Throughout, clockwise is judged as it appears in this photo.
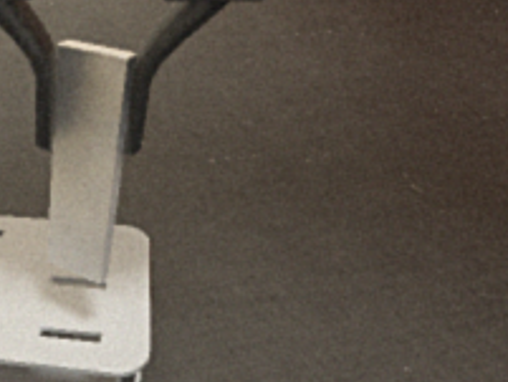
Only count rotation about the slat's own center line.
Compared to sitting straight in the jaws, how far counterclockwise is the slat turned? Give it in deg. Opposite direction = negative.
-28
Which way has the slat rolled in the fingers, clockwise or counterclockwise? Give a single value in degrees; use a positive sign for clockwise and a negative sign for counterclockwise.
+28
